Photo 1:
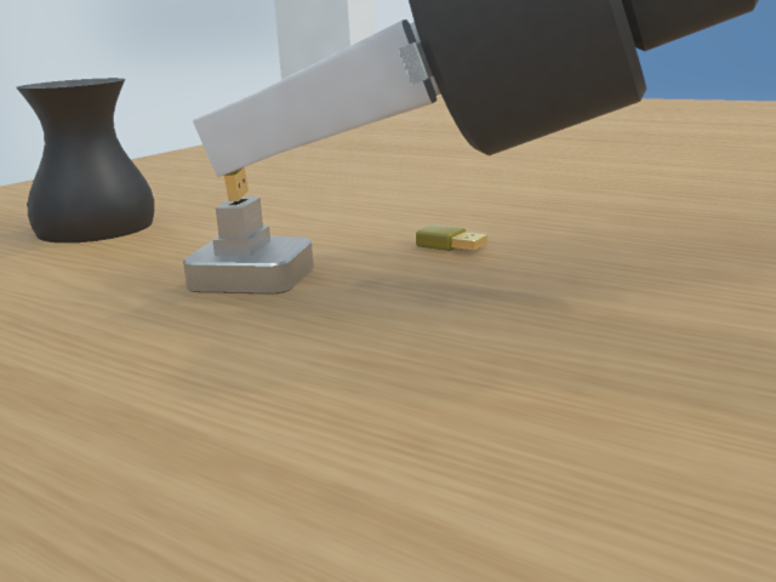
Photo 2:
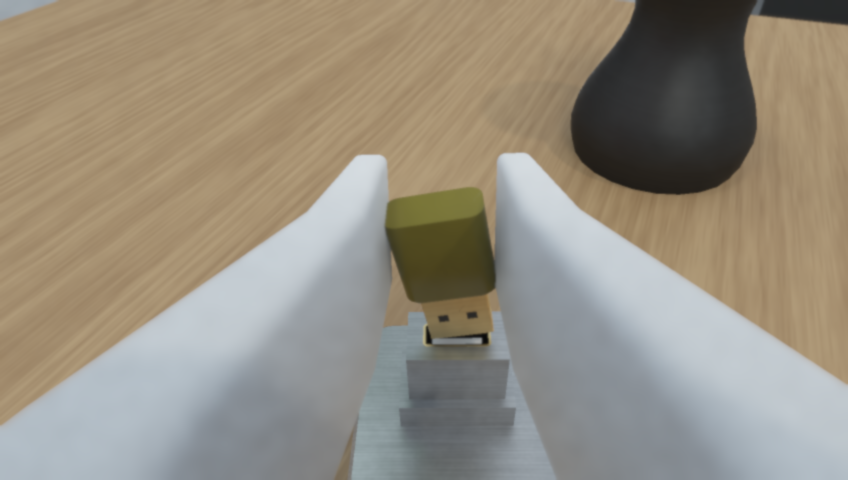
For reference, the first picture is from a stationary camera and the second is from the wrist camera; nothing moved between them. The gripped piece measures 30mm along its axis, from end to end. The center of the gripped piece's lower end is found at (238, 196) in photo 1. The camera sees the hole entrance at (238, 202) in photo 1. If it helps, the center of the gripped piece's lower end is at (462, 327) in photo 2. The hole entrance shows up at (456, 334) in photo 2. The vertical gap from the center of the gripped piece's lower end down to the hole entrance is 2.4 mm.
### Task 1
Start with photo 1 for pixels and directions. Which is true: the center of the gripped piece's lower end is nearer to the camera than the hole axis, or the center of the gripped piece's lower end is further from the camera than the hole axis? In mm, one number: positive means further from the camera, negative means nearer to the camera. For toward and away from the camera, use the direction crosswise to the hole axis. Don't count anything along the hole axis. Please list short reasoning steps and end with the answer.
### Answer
Photo 1: lower end at (238, 196), hole at (238, 202)
Photo 2: lower end at (462, 327), hole at (456, 334)
Let g be the gap along the axis, d the offset away from photo 1's camera, and s the offset to the right in photo 1
s ≈ 0.5 mm
In photo 1 it looks 2.6 mm out along the axis: 0.98 g + 0.21 d = 2.6
In photo 2 it looks 1.0 mm across the axis (right is positive): 0.9 d + 0.43 s = 1.0
Solving: g = 2.5 mm, d = 0.9 mm
So: 0.9
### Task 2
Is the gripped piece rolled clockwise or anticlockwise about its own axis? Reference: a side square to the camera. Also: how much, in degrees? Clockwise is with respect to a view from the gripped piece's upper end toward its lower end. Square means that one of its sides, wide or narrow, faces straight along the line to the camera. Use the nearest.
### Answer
Clockwise, 25°
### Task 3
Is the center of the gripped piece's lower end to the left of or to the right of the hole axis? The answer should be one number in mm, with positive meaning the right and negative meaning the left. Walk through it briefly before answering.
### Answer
Lower end at (238, 196), hole at (238, 202)
Gap along the axis ≈ 2.4 mm
Pushed straight in, it lands at (239, 201)
Its miss has a component of 1.3 px to the right
Scale that way ≈ 2.43 px/mm
Offset = 1.3 / 2.43 = 0.5 mm
So: 0.5
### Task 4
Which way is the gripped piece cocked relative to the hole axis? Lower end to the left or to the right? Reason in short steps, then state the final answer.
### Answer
Lower end at (238, 196)
10 mm back along its center line: (234, 173)
If it were straight, that would be at (236, 172)
The difference has a component of 1.6 px to the left
At about 2.46 px/mm, that's 1.6 / 2.46 = 0.7 mm
Its upper end leans asin(0.7 / 10) = 4° that way, so its lower end points to the right
So: Right
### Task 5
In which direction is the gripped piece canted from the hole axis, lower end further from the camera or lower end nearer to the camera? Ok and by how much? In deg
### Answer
Further, 9°
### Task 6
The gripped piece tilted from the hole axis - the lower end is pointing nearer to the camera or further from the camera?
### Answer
Further
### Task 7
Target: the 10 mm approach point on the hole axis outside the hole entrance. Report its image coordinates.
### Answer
(235, 178)
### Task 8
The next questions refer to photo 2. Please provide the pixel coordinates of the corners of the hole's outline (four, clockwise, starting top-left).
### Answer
(425, 325), (487, 325), (489, 344), (425, 344)
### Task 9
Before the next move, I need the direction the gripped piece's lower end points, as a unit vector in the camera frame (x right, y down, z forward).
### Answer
[0.20, 0.74, 0.64]
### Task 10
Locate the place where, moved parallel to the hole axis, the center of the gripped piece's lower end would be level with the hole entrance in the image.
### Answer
(462, 335)
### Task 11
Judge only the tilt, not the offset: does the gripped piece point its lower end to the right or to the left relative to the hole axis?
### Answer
Right
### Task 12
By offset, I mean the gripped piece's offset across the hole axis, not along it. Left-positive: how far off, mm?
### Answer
-1.0 mm
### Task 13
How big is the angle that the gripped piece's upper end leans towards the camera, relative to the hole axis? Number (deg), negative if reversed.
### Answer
1
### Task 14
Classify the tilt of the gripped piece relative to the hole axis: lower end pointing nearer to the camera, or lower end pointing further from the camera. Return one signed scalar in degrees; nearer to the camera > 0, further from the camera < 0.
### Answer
-1
